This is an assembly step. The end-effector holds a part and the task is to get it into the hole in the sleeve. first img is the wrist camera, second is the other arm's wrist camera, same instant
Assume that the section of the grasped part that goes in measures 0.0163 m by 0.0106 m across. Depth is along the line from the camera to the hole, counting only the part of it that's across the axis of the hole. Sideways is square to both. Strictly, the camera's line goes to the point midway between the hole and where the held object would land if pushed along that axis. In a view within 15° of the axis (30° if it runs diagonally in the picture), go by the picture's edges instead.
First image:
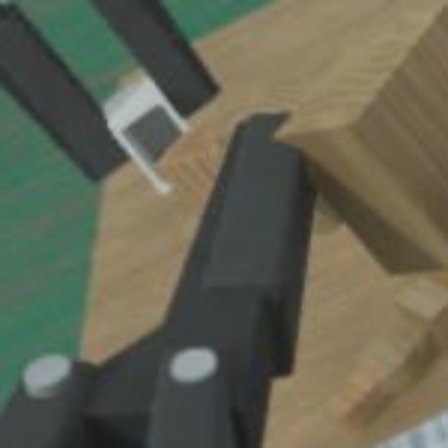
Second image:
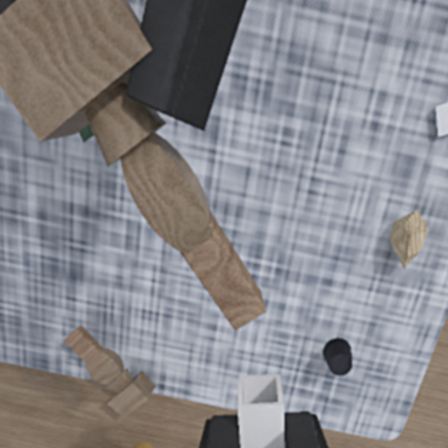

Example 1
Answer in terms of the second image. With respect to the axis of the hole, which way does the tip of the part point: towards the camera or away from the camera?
away
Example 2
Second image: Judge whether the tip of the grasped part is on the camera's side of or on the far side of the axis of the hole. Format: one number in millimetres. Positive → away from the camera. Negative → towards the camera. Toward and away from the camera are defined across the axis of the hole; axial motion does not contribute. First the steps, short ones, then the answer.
The second image: tip at [249, 311], hole at [260, 389]
The first image: tip at [192, 177], hole at [162, 144]
Let g be the gap along the axis, d the offset away from the second image's camera, and s the offset to the right in the second image
s ≈ -2.1 mm
In the second image it looks 22.8 mm out along the axis: 0.87 g + 0.5 d = 22.8
In the first image it looks 8.8 mm out along the axis: 0.28 g + 0.94 d + 0.19 s = 8.8
Solving: g = 24.8 mm, d = 2.4 mm
Answer: 2.4
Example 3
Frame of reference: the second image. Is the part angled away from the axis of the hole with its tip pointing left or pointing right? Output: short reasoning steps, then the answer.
Tip at [249, 311]
50 mm back along its center line: [135, 140]
If it were straight, that would be at [237, 102]
The difference has a component of 104.5 px left
At about 4.3 px/mm, that's 104.5 / 4.3 = 24.3 mm
Its back end leans asin(24.3 / 50) = 29° that way, so its tip points right
Answer: right
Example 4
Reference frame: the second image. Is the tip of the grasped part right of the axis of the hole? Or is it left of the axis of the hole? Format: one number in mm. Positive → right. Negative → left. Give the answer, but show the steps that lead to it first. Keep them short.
Tip at [249, 311], hole at [260, 389]
Gap along the axis ≈ 24.8 mm
Pushed straight in, it lands at [253, 386]
Its miss has a component of 6.7 px left
Scale that way ≈ 3.15 px/mm
Offset = 6.7 / 3.15 = 2.1 mm
Answer: -2.1
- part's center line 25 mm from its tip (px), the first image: [260, 165]
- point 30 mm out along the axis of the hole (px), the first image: [180, 181]
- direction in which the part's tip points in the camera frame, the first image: [-0.68, 0.14, 0.72]
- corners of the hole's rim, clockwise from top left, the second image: [243, 377], [275, 376], [278, 402], [242, 404]
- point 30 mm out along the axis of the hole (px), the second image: [255, 296]
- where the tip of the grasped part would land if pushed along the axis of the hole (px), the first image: [176, 147]
